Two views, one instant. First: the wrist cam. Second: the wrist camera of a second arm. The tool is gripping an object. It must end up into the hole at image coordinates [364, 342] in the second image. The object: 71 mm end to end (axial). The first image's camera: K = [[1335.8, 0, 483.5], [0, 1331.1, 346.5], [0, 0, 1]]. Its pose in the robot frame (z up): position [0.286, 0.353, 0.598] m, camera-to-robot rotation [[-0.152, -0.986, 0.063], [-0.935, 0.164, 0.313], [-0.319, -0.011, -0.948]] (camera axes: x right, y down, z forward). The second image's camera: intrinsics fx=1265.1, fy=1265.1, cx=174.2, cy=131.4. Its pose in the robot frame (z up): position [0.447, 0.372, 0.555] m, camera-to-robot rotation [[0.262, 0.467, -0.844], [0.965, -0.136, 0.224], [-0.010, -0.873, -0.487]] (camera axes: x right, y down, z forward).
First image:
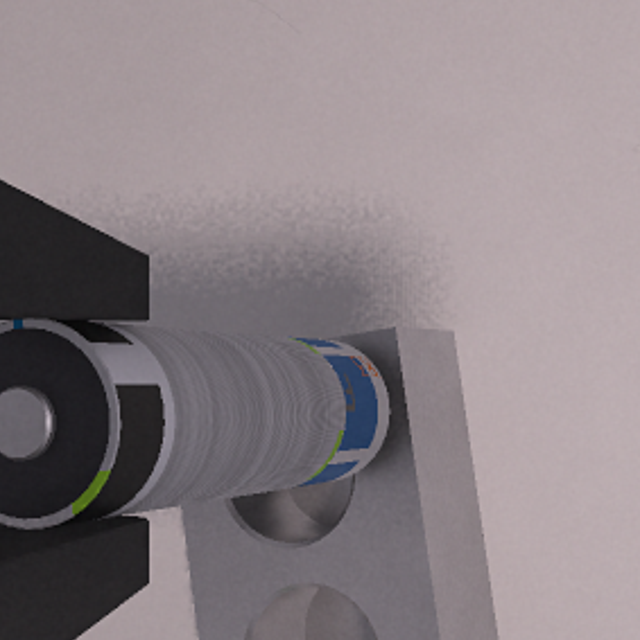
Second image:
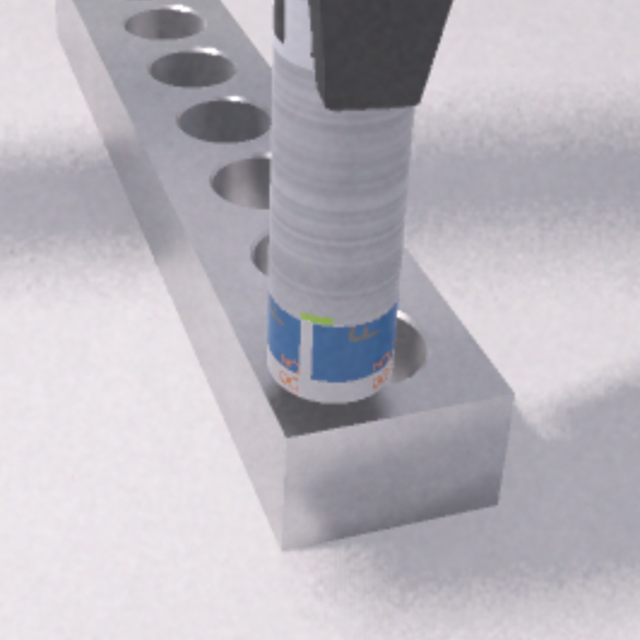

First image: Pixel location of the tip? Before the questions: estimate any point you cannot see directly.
(324, 410)
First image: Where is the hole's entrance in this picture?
(285, 472)
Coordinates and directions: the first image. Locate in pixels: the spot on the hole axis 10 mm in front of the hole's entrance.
(254, 478)
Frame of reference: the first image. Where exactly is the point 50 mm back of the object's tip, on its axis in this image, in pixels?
(138, 418)
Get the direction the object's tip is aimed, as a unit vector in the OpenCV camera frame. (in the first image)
[0.31, 0.03, 0.95]
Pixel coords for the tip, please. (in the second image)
(329, 362)
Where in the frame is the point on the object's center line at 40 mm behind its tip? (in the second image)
(340, 158)
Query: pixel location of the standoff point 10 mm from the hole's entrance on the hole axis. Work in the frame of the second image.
(368, 296)
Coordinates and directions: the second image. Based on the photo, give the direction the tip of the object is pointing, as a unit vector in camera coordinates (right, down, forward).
[0.02, 0.86, 0.50]
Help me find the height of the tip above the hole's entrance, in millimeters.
4.4 mm
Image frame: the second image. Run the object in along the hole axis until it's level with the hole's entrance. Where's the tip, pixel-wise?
(328, 382)
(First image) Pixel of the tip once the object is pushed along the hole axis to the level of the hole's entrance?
(337, 409)
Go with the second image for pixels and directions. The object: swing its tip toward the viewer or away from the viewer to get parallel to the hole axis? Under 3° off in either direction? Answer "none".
none
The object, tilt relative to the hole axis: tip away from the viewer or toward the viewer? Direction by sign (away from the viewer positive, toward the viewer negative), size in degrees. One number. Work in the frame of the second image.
1
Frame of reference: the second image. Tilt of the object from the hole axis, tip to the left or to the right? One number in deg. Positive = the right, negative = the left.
0
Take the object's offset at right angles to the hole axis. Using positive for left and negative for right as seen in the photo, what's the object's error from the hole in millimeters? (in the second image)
+5.8 mm
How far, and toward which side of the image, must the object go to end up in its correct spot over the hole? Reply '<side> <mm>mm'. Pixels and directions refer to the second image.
right 5.8mm
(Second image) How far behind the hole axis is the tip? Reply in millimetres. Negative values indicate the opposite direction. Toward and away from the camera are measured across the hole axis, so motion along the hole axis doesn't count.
-11.8
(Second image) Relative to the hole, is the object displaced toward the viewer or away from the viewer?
Toward the viewer
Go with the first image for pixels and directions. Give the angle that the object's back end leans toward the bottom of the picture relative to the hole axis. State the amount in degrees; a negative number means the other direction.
-1
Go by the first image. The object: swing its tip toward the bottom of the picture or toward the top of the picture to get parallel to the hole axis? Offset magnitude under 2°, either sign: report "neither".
neither
